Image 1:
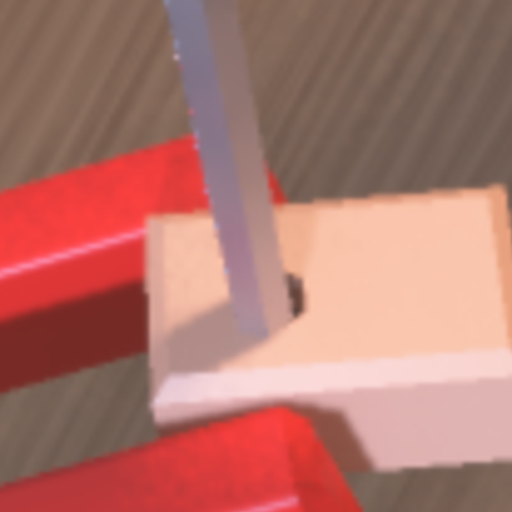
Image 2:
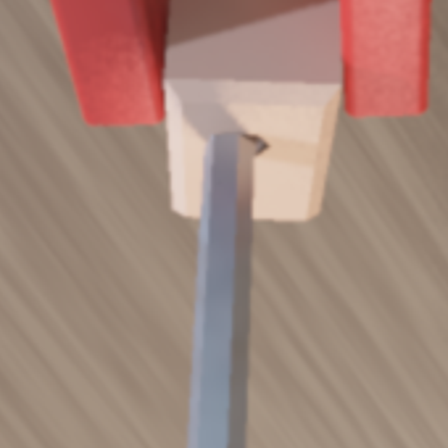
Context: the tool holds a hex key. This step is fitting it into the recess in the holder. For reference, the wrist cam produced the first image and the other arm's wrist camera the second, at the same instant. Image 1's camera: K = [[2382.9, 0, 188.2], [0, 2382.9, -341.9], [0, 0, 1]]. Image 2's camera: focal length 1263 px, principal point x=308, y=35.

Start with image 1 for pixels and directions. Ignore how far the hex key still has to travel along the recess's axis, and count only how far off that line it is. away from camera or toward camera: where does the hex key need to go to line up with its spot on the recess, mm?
away from camera, 1 mm
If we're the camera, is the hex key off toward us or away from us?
toward us
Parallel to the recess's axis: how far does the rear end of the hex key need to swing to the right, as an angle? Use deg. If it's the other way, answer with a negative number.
1
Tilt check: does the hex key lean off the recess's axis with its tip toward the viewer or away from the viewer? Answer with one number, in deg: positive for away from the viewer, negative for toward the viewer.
0
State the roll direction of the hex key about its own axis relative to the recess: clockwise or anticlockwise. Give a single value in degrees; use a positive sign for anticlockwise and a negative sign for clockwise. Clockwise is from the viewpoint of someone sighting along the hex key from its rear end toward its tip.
10
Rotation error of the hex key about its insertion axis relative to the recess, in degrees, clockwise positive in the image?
-10
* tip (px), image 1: x=262, y=311
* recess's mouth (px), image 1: x=273, y=297
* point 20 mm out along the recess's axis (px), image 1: x=253, y=161
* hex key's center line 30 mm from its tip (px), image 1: x=219, y=97
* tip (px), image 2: x=229, y=142
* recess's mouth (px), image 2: x=242, y=145
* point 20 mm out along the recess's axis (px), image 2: x=234, y=356
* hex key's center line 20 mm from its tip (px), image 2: x=220, y=353
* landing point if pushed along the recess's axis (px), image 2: x=229, y=140
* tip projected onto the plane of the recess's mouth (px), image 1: x=262, y=313
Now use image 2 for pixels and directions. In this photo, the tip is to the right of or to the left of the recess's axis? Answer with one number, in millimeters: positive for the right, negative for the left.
-1
